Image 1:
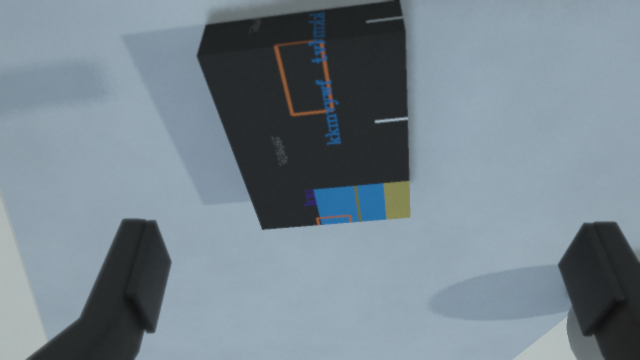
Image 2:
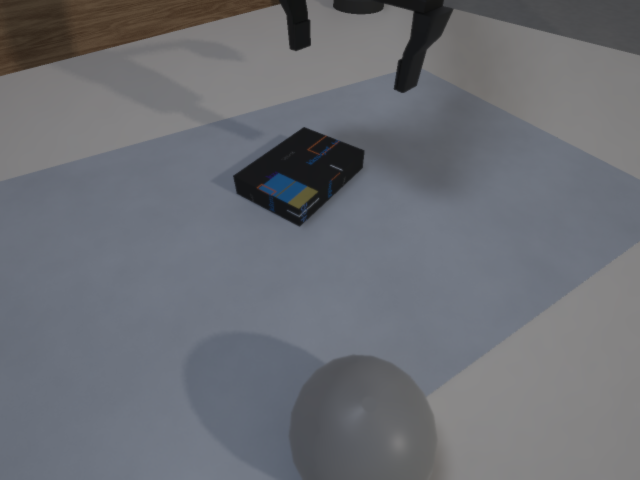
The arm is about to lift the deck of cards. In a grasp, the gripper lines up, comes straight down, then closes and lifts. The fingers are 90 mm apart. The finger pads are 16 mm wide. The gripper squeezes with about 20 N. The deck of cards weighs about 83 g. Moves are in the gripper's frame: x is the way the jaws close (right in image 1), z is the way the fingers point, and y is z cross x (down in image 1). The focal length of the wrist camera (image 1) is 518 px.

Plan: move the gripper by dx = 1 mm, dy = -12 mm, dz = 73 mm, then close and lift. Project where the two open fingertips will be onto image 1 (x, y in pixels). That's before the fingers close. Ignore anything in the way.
(208, 16) and (508, 17)

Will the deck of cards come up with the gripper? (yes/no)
no

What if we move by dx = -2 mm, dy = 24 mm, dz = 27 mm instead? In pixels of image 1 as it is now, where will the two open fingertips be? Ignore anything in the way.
(195, 211) and (504, 213)

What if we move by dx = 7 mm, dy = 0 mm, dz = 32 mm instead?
(214, 142) and (556, 143)

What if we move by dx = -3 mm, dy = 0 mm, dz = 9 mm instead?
(160, 208) and (543, 210)

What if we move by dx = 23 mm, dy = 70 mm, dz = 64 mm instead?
(291, 213) and (513, 214)
